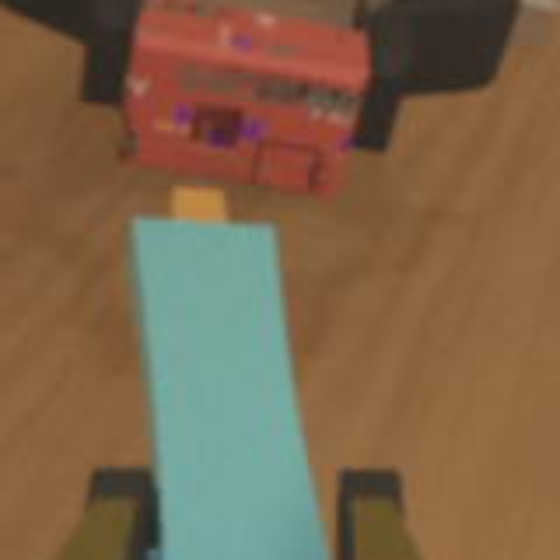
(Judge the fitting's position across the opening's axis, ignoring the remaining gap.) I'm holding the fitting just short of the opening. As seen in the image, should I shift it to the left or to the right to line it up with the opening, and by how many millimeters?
To the right, 1.4 mm
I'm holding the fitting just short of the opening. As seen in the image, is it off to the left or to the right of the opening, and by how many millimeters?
To the left, 1.4 mm
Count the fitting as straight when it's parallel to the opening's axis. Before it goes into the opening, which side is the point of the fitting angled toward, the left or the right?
It's angled toward the left.
